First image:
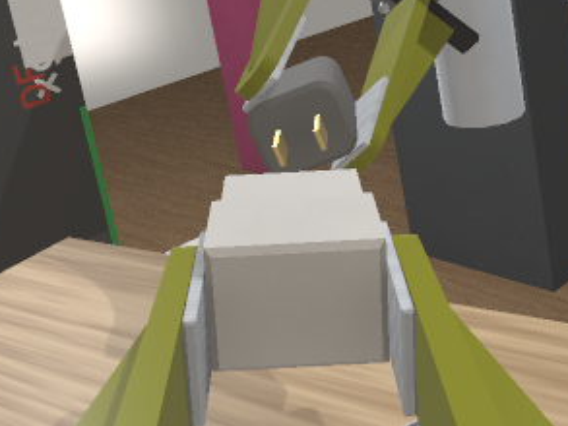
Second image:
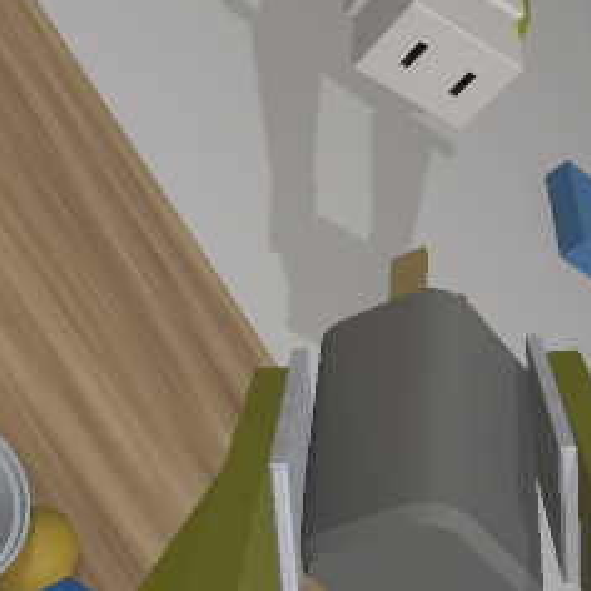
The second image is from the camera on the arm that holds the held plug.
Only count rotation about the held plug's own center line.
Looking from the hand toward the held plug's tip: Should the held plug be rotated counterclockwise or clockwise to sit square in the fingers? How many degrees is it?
Clockwise, 30°
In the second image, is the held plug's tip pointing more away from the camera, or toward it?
Away
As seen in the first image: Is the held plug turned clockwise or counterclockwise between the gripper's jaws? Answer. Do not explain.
Clockwise
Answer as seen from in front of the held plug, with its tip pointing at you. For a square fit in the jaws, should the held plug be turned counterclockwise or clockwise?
Counterclockwise
